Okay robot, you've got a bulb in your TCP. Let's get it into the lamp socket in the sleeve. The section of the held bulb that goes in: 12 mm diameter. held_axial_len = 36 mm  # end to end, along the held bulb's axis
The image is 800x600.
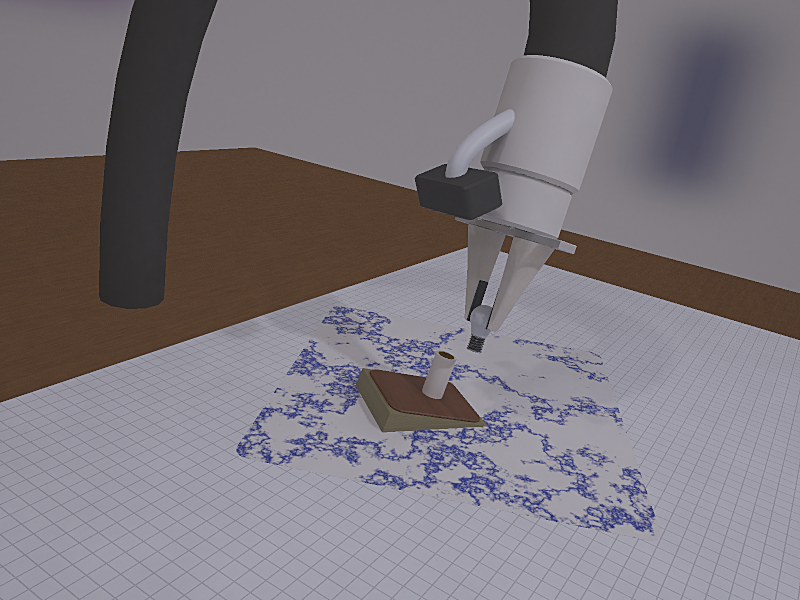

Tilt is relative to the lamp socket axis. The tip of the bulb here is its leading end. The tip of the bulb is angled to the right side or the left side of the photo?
It is angled to the right side.
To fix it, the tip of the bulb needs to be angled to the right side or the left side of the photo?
It needs to be angled to the left side.
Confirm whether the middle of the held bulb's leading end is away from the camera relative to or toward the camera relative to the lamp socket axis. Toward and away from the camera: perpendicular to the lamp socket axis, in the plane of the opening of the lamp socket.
Toward
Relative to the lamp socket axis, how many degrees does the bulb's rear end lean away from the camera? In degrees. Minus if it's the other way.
9
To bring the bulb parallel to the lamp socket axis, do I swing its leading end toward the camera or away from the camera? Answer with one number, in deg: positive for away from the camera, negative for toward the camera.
9
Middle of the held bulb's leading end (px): (473, 350)
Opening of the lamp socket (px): (446, 355)
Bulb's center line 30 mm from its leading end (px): (486, 312)
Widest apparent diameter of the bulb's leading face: 15 px
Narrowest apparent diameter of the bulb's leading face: 2 px
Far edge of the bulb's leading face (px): (474, 349)
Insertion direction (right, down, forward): [-0.32, 0.91, 0.27]
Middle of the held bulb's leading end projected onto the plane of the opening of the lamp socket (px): (465, 371)
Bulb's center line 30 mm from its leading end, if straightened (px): (487, 314)
